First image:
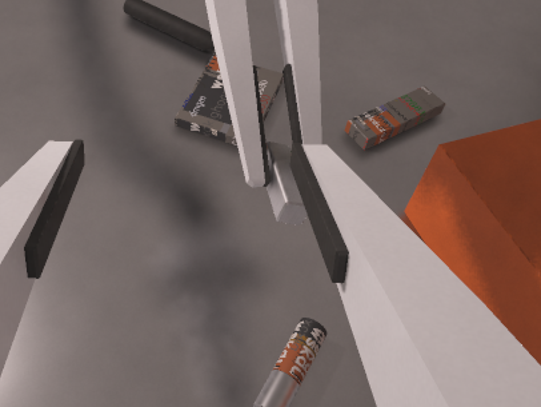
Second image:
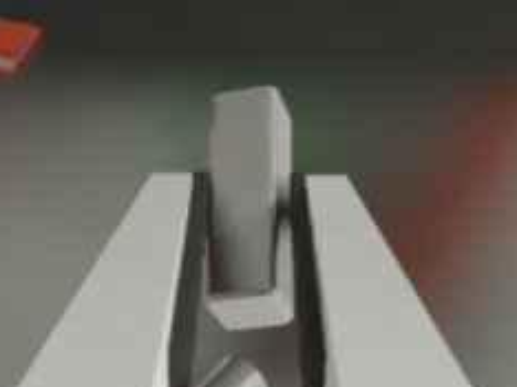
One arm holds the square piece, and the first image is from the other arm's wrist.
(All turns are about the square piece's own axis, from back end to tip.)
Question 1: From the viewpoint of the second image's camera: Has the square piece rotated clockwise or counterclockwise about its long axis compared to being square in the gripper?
Counterclockwise
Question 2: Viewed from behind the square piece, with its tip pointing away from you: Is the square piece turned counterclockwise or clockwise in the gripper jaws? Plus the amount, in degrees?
Counterclockwise, 17°
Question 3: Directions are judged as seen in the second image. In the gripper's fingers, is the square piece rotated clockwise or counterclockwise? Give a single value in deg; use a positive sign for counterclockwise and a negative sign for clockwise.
+17
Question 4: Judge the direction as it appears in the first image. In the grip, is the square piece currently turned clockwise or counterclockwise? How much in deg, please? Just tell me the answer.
Clockwise, 17°
